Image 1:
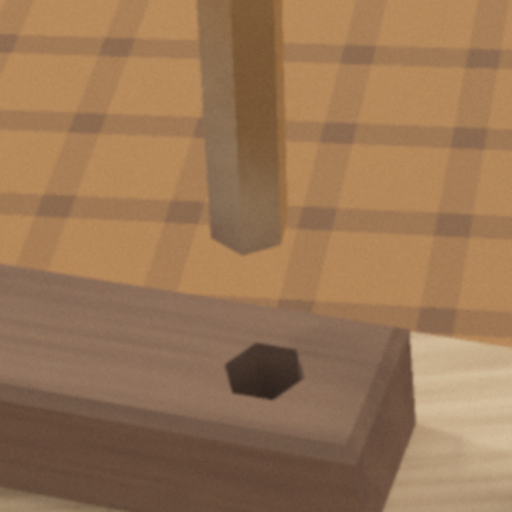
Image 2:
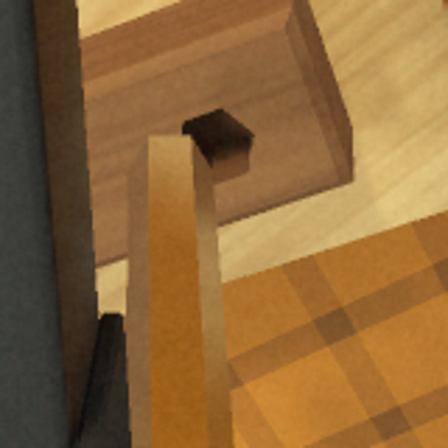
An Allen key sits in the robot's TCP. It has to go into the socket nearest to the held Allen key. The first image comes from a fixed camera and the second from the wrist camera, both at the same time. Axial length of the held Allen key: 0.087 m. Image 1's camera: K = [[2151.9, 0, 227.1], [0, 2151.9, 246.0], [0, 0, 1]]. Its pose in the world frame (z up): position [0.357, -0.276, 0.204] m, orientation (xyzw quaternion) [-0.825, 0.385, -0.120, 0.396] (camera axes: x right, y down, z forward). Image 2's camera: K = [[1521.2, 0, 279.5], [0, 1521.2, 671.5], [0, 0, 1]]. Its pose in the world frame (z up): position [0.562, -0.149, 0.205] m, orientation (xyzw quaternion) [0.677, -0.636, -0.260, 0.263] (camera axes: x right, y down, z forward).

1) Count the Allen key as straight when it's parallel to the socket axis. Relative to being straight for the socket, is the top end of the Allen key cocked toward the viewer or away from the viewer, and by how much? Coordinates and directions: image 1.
Toward the viewer, 3°
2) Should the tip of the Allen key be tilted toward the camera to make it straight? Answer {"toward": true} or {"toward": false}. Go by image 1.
{"toward": true}
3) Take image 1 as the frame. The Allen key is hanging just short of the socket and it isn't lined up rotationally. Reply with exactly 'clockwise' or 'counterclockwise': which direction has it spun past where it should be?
clockwise
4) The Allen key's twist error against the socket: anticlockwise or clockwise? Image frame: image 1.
The twist error is clockwise.
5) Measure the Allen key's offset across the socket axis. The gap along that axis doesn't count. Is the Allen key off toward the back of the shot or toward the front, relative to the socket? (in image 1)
Toward the back
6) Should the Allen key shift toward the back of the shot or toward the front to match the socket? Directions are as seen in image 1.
Toward the front
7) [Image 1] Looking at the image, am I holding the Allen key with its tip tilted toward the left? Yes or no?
Yes
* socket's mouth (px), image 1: [264, 371]
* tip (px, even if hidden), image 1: [249, 231]
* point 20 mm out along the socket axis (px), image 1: [247, 244]
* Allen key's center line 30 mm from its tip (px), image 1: [240, 26]
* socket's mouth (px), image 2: [215, 147]
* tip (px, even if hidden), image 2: [170, 169]
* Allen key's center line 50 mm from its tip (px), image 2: [178, 419]
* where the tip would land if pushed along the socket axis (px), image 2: [180, 108]
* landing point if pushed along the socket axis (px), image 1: [263, 333]
